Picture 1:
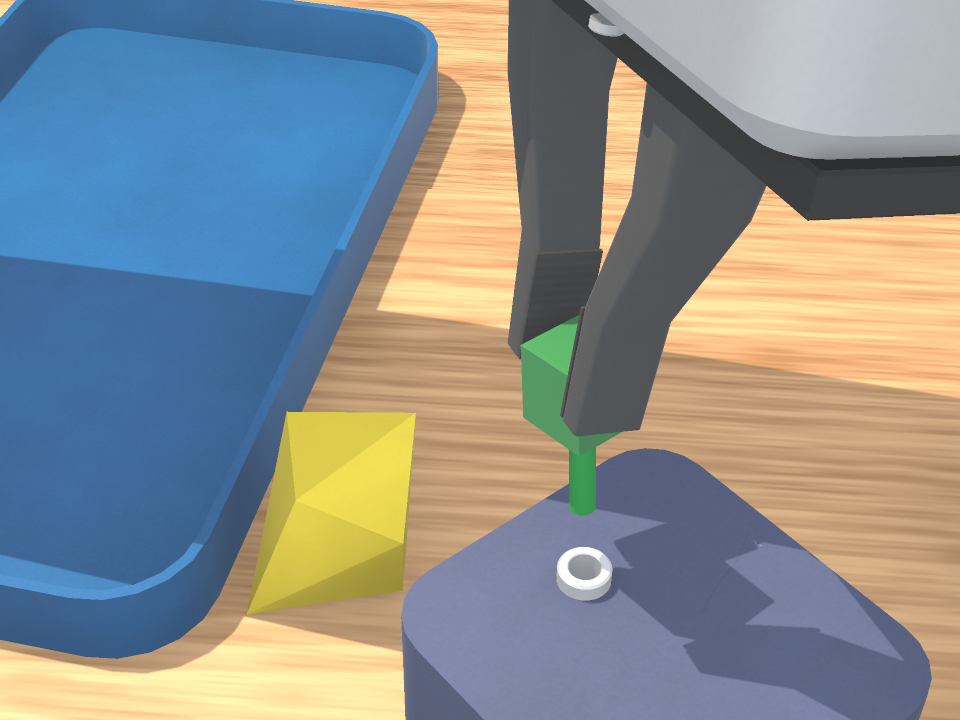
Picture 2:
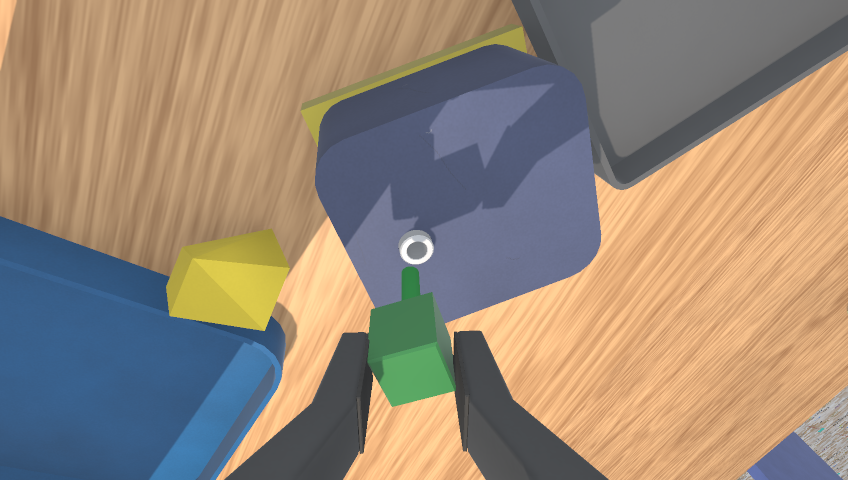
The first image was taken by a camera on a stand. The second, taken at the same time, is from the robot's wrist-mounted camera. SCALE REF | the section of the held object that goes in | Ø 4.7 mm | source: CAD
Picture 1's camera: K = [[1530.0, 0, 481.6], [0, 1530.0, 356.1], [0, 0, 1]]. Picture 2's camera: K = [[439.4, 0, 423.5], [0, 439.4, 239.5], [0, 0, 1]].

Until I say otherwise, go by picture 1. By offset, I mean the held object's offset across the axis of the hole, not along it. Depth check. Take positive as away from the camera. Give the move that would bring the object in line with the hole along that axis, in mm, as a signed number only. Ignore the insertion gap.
-3.6
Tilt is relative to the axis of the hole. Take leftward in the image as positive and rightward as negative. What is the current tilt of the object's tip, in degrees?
-4°
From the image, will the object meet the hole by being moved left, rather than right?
No
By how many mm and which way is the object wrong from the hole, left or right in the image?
1.2 mm left
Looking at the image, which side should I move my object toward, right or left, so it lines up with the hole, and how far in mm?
Right, 1.2 mm
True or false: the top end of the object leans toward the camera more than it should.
False
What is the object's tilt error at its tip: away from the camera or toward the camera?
The tip is off by 6° toward the camera.
